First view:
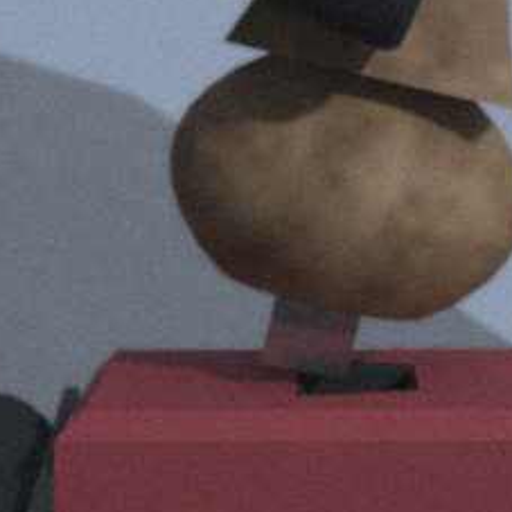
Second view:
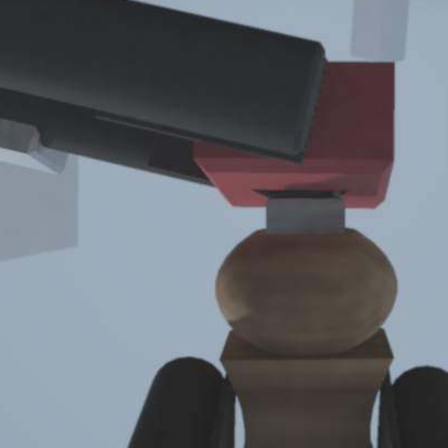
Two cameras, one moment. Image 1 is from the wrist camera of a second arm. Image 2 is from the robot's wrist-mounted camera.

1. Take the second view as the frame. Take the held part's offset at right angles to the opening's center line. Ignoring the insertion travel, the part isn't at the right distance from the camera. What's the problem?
It's too close to the camera.
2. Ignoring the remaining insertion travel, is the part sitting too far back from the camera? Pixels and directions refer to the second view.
No.
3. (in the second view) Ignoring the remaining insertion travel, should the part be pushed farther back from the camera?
Yes.
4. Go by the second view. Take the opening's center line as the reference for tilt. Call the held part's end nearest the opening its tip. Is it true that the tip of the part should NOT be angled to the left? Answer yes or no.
yes
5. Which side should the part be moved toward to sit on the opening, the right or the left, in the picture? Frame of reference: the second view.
left
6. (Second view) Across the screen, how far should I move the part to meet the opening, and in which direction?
0.7 mm to the left
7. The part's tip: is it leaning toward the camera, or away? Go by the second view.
toward
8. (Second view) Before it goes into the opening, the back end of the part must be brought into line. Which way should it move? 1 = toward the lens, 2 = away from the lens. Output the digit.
1
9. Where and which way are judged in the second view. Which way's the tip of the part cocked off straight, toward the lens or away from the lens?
Toward
